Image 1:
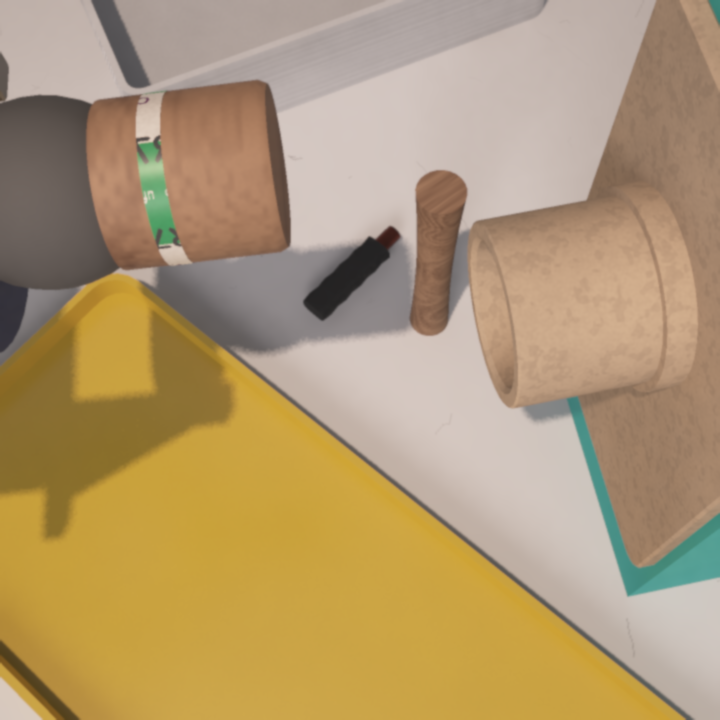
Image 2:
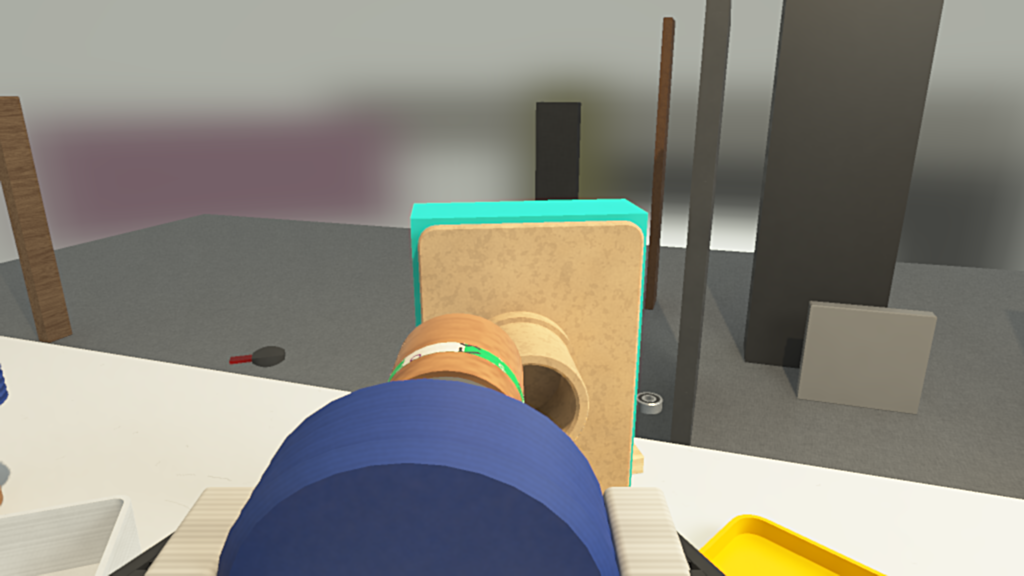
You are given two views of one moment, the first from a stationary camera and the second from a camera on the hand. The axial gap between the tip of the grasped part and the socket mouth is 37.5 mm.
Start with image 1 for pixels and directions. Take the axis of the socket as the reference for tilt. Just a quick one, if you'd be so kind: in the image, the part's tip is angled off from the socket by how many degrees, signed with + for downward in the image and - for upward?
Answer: +3.8°
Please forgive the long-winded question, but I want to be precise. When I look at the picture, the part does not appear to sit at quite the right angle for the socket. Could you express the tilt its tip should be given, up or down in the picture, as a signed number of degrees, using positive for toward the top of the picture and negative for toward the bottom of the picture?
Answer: +3.8°
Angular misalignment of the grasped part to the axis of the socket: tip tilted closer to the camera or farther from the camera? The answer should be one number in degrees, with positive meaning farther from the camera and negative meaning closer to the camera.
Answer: -5.5
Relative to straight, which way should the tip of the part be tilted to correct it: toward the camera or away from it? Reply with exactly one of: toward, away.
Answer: away
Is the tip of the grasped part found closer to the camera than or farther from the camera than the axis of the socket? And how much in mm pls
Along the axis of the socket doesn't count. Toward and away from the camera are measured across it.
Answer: Closer, 17.7 mm
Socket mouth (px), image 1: (491, 315)
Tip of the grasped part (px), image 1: (278, 166)
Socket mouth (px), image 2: (529, 410)
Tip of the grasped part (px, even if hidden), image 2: (460, 368)
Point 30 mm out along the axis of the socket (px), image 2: (543, 462)
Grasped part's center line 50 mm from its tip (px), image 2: (438, 502)
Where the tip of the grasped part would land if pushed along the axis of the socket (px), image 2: (456, 316)
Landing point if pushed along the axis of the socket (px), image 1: (478, 130)
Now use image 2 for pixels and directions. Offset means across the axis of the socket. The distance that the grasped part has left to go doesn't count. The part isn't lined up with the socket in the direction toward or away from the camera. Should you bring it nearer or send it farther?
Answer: Farther
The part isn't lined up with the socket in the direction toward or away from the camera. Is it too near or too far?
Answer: Too near
